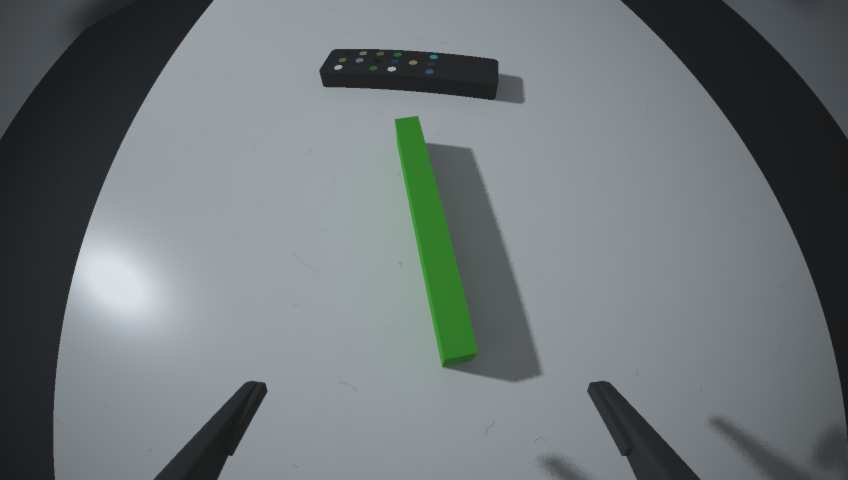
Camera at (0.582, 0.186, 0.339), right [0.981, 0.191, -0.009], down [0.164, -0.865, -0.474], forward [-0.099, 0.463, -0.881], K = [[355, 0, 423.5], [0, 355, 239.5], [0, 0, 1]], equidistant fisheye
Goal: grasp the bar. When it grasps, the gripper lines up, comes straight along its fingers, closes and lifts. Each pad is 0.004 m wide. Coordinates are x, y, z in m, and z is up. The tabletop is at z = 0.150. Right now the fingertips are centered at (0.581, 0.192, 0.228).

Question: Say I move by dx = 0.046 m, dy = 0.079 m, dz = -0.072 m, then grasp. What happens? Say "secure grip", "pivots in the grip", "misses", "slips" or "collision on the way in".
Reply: collision on the way in

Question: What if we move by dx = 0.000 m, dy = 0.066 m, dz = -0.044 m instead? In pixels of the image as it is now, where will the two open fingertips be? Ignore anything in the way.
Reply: (346, 262) and (556, 262)

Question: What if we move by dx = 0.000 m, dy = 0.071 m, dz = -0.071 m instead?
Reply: (358, 275) and (541, 274)
